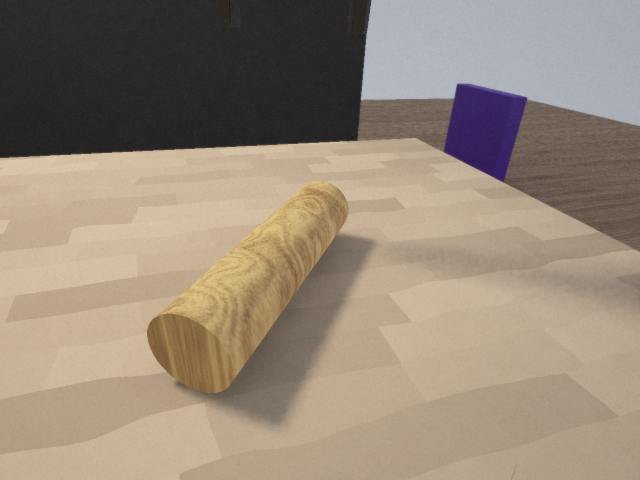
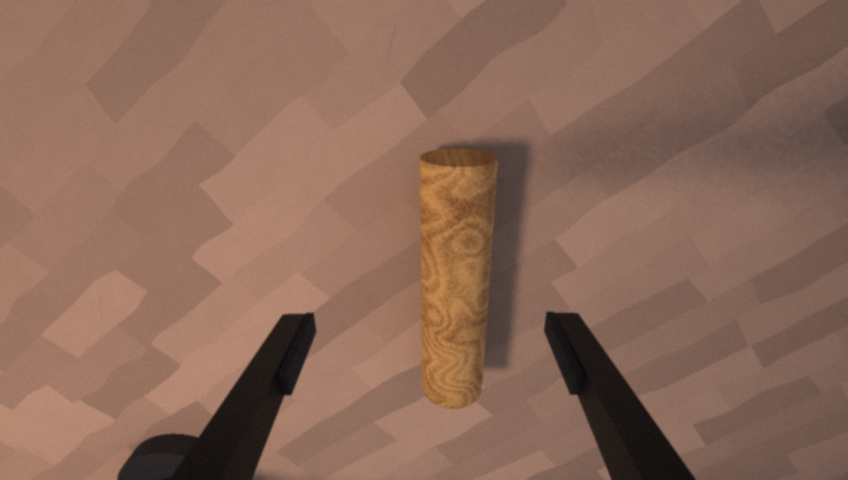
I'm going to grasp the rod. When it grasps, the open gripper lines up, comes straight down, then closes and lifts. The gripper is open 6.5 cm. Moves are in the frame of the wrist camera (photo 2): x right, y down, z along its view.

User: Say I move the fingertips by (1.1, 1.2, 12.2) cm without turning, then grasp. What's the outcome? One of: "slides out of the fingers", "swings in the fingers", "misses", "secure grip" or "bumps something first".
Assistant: secure grip

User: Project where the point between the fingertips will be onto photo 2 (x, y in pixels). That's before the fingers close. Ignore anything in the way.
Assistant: (445, 300)

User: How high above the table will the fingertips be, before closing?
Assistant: 2.4 cm

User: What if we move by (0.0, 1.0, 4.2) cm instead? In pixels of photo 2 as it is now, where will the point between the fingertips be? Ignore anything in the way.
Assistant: (428, 325)

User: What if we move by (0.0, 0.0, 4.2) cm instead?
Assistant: (428, 300)

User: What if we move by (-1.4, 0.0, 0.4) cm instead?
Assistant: (382, 318)

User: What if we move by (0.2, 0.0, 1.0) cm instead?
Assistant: (435, 315)

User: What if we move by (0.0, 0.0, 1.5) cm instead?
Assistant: (429, 311)

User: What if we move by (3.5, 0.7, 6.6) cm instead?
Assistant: (507, 307)

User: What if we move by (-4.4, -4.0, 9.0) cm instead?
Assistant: (339, 205)

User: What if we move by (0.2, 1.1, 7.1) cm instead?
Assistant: (431, 314)
